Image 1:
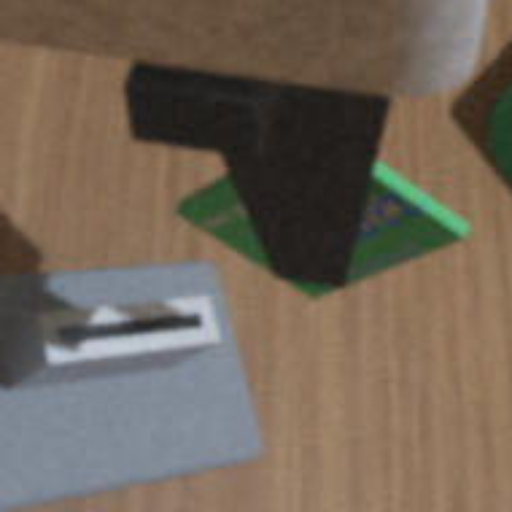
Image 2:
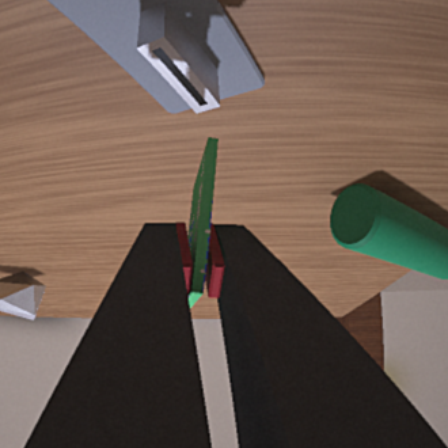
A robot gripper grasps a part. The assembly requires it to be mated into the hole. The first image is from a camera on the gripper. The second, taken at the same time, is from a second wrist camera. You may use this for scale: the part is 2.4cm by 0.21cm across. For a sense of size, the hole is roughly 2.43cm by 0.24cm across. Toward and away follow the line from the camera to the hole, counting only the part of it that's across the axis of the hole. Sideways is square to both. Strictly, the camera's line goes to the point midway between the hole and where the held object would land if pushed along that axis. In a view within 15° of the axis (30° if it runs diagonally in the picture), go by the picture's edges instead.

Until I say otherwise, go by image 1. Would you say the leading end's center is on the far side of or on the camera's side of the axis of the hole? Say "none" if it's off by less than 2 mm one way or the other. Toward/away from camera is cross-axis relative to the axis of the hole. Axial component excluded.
far side
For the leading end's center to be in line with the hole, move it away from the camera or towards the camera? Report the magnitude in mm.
6.2 mm towards
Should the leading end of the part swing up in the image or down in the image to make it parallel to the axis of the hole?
down
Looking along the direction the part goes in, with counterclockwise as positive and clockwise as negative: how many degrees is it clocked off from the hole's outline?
-34.7°
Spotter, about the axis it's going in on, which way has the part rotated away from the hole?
Clockwise
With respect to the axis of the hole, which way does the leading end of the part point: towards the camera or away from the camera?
away
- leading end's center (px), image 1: (247, 251)
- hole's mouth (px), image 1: (133, 327)
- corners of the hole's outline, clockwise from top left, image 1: (57, 328), (200, 312), (203, 327), (61, 344)
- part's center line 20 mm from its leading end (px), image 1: (334, 209)
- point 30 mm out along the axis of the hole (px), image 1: (247, 255)
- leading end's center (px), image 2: (204, 165)
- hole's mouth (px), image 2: (182, 78)
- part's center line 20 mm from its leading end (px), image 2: (195, 248)
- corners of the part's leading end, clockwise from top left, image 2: (208, 136), (218, 137), (201, 188), (193, 186)
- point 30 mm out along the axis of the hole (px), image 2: (181, 183)
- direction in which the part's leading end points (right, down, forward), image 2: [0.14, -0.96, 0.23]
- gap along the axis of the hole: 23.2 mm
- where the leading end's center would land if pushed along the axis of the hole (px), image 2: (202, 88)
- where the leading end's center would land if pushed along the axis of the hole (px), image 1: (161, 306)
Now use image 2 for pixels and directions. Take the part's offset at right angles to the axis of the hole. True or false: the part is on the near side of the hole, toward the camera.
False
